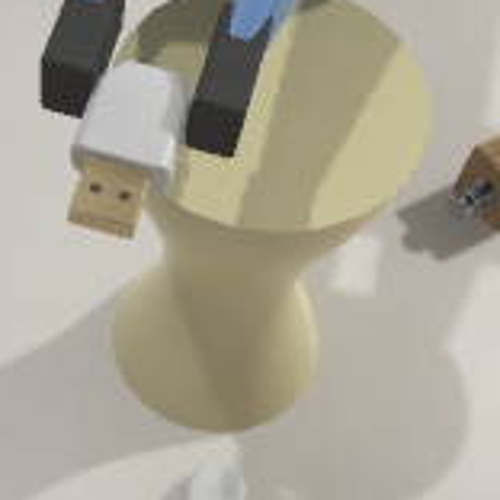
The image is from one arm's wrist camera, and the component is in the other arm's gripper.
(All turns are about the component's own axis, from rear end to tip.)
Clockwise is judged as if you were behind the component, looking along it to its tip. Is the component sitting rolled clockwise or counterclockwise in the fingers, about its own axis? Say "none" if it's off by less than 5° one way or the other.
none
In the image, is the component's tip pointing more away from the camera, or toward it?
toward
